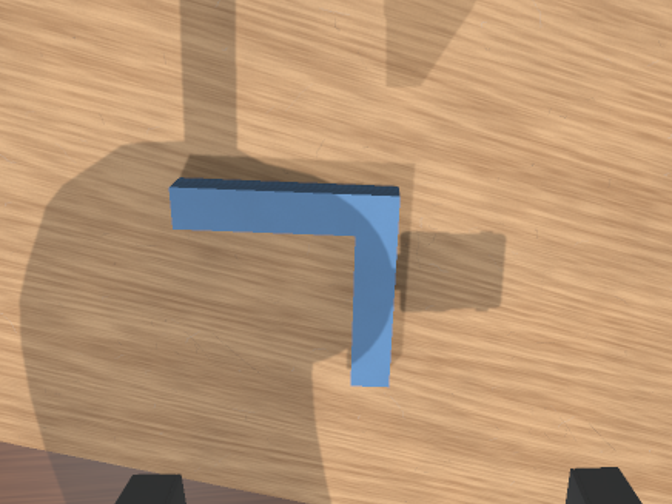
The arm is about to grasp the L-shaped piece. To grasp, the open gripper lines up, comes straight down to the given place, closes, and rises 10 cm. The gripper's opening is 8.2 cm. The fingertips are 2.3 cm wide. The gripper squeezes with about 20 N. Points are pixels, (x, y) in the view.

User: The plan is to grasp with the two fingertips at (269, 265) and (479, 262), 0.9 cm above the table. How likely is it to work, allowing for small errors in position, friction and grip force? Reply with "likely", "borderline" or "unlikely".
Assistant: likely
